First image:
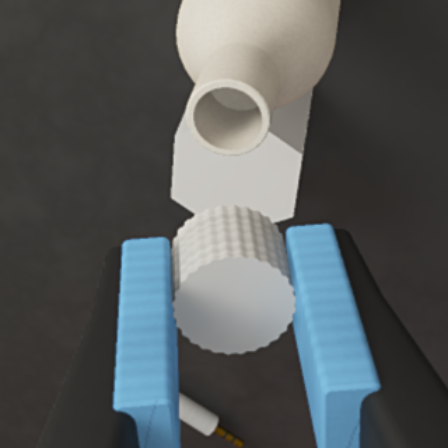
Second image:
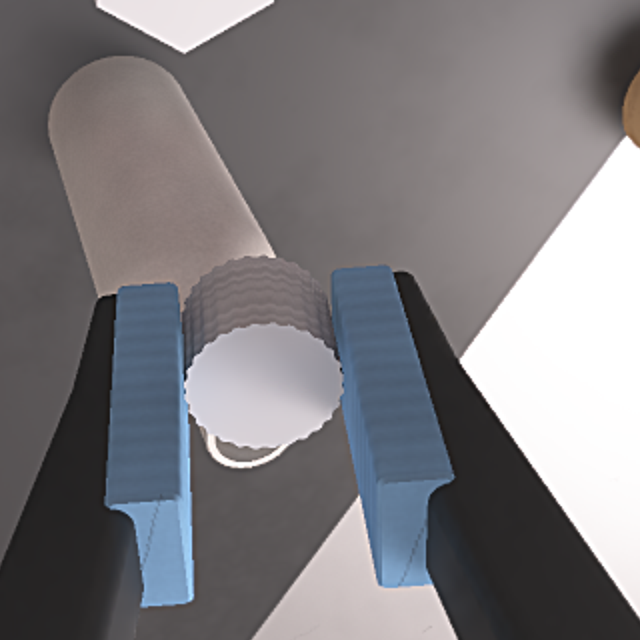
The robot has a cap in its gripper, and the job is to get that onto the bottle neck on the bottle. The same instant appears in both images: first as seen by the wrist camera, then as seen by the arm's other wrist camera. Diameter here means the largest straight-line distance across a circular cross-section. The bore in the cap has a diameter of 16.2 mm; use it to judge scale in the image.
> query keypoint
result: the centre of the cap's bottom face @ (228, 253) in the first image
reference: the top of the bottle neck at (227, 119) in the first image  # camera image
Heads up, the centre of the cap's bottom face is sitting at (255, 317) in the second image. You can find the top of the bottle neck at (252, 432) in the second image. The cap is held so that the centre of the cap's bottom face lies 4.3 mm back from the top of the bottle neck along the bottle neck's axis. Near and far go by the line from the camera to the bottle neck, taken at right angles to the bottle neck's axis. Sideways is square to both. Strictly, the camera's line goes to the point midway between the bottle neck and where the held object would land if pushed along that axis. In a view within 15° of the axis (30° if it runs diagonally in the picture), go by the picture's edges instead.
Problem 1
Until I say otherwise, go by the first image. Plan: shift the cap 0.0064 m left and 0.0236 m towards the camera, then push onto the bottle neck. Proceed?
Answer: Not yet. Tilt the cap's back end 12° left and 3° away from the camera, pivoting on its leading end. Then make that move, and slide it straight on.
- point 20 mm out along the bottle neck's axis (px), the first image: (207, 180)
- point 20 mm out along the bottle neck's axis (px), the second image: (293, 527)
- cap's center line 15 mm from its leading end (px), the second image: (264, 387)
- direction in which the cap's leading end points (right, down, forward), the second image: [-0.03, -0.51, 0.86]
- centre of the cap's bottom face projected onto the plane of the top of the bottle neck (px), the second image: (247, 299)
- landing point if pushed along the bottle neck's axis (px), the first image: (231, 239)
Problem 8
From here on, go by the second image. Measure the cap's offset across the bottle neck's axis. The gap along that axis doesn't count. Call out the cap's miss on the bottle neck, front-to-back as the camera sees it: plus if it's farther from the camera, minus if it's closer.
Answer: -23.3 mm
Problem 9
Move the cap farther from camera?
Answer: Yes
